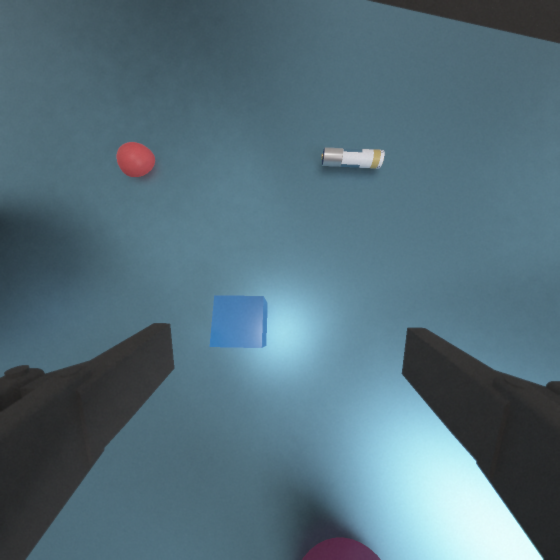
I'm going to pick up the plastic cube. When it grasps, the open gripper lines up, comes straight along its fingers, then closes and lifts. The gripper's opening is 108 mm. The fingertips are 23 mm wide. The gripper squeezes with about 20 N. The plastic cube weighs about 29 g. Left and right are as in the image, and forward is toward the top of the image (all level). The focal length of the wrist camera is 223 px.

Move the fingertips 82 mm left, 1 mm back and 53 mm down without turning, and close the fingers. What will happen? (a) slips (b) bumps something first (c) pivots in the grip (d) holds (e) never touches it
b

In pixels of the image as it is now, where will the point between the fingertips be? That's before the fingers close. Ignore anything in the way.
(170, 345)

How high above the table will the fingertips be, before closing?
10 mm
